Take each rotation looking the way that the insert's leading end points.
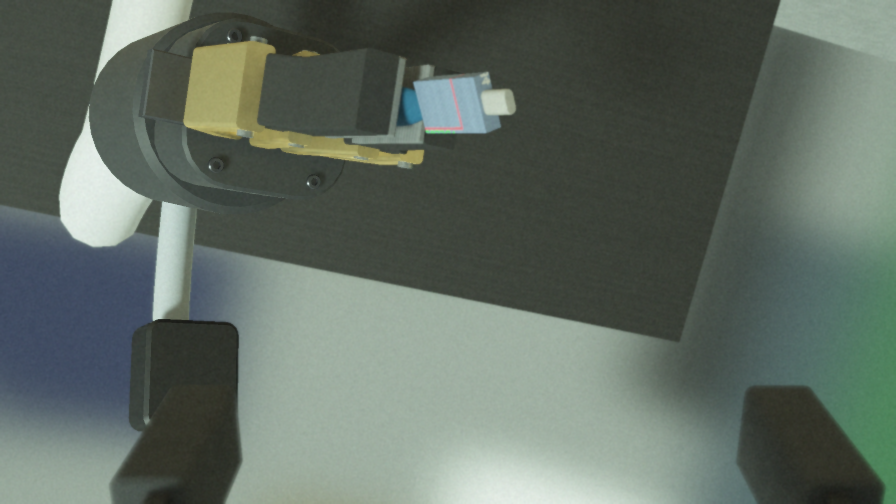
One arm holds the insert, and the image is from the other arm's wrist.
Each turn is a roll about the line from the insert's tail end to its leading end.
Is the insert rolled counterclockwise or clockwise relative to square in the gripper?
clockwise
